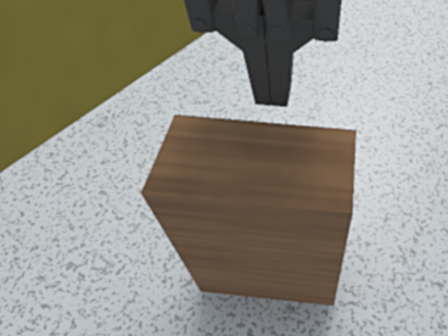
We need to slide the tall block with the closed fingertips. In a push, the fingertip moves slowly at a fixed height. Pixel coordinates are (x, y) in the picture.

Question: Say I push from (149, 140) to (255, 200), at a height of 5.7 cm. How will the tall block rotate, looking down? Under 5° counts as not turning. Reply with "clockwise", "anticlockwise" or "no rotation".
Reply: no rotation
